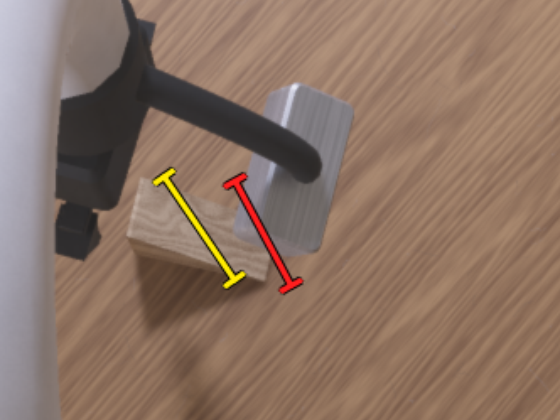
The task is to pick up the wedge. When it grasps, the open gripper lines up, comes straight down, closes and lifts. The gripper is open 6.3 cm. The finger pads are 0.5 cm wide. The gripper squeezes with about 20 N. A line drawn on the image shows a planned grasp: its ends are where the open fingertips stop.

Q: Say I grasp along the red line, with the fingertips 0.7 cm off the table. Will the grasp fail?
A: Yes.
